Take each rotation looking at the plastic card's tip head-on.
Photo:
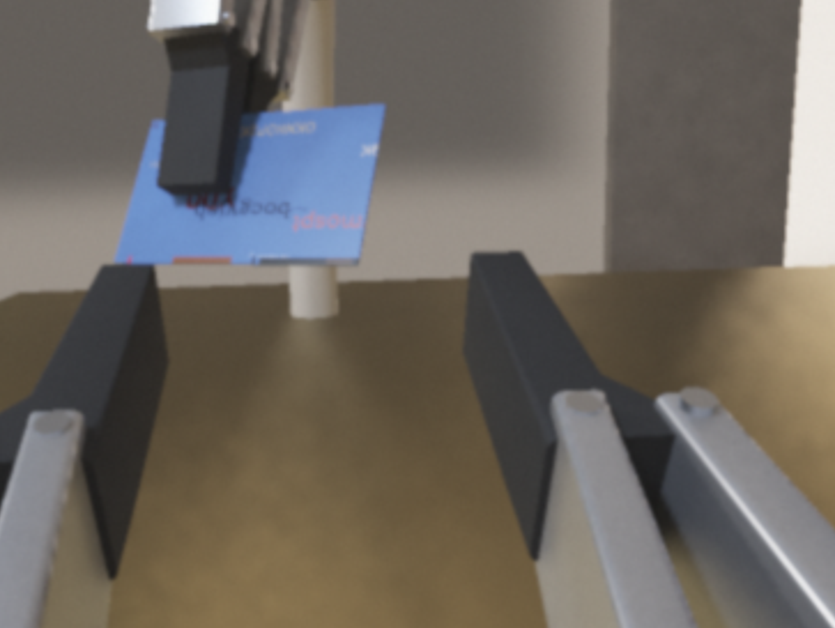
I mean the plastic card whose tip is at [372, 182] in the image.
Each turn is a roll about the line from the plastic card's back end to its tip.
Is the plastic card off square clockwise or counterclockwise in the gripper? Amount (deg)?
8° clockwise
